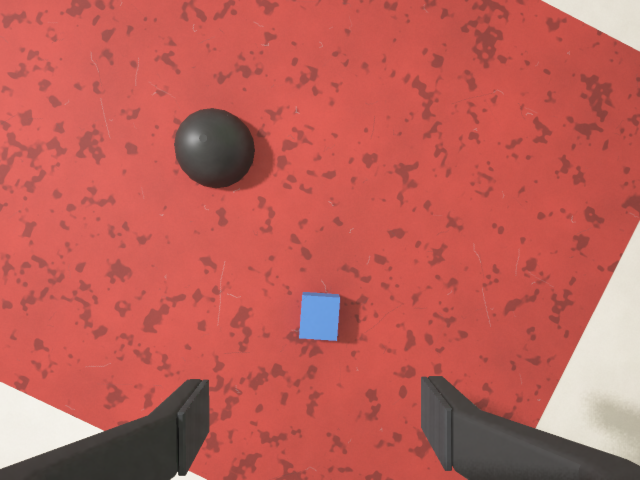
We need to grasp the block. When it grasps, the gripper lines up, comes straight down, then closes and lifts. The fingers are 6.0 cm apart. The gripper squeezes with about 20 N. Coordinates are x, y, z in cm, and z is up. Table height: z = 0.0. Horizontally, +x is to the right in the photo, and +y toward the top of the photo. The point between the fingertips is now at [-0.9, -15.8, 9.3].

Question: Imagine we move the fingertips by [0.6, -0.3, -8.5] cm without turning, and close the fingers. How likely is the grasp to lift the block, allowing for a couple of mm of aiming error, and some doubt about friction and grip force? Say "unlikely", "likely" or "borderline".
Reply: borderline

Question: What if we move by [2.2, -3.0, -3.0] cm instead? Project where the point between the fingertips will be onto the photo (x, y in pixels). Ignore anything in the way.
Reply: [374, 441]

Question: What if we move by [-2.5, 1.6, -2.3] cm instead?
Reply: [243, 325]
